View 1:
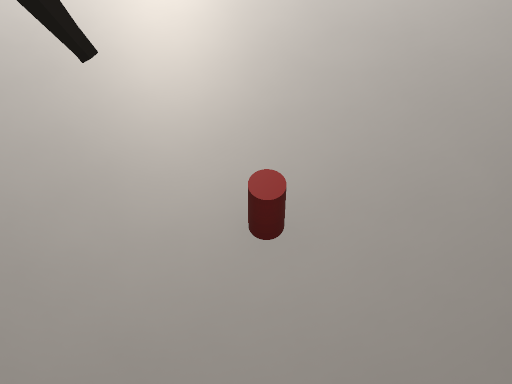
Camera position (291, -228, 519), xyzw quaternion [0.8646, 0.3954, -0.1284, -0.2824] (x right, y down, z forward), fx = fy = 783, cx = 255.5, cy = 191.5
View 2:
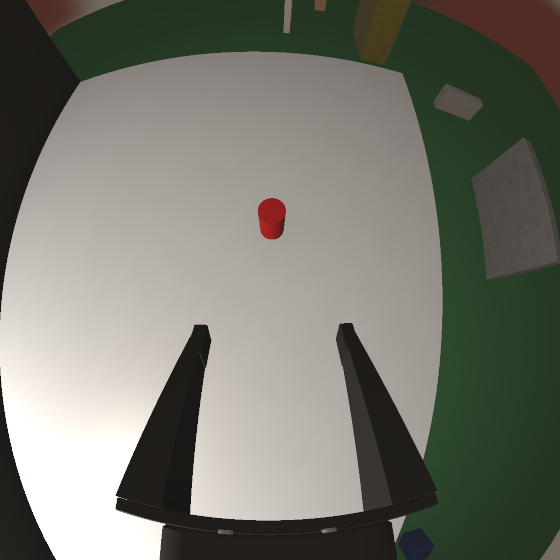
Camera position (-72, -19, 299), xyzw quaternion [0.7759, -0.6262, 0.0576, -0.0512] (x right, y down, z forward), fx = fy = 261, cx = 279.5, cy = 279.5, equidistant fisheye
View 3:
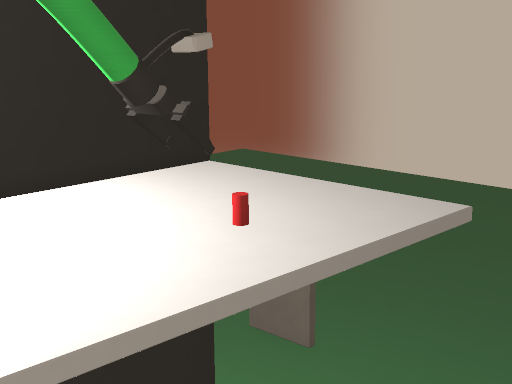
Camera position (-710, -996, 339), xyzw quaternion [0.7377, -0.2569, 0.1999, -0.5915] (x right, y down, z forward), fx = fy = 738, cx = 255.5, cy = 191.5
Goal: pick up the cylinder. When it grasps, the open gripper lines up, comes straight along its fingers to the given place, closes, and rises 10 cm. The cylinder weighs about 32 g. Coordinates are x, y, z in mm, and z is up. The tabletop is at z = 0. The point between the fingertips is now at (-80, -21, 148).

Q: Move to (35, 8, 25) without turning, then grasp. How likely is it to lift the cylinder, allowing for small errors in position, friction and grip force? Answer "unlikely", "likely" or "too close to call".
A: likely
